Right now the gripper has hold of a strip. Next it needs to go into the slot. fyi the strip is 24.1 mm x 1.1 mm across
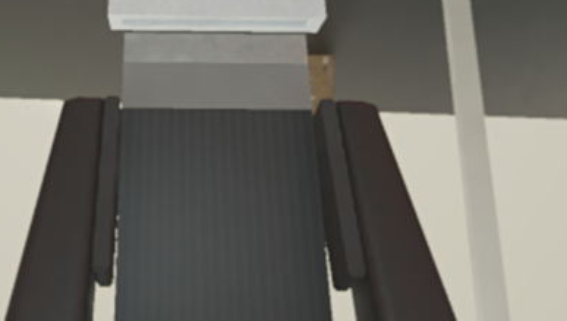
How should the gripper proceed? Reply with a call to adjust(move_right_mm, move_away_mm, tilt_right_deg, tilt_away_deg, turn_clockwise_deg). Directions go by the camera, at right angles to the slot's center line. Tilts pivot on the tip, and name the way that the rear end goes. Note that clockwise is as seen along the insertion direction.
adjust(0.2, -0.1, 0, 0, 0)
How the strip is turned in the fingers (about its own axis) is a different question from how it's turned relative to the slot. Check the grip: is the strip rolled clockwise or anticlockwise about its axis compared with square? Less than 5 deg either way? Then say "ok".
ok
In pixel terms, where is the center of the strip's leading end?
(214, 35)
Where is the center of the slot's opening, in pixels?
(215, 23)
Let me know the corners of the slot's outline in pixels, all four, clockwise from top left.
(123, 19), (308, 22), (305, 26), (124, 24)
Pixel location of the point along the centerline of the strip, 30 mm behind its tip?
(222, 286)
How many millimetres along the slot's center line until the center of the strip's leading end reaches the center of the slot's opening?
1.7 mm
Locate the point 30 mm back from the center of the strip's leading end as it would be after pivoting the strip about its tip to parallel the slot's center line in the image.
(220, 286)
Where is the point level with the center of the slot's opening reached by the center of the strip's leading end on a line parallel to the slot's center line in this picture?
(214, 23)
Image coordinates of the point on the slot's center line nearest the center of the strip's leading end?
(215, 34)
